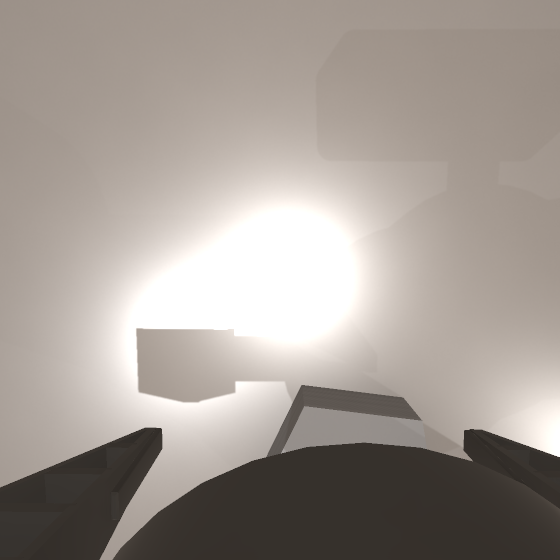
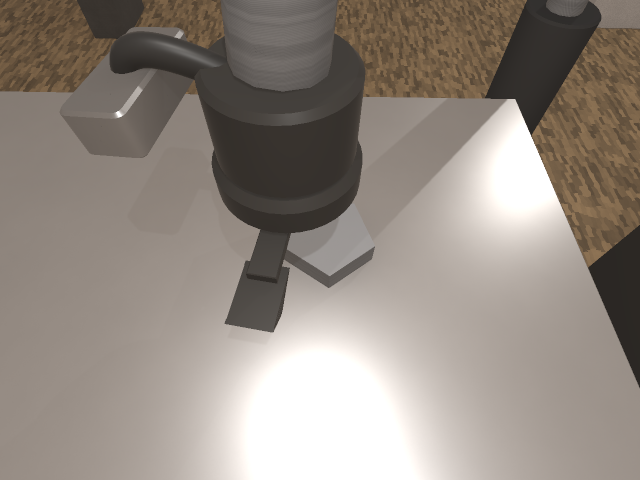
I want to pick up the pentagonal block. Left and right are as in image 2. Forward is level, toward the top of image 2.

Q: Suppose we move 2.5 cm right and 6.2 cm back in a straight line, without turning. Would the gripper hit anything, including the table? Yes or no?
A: No
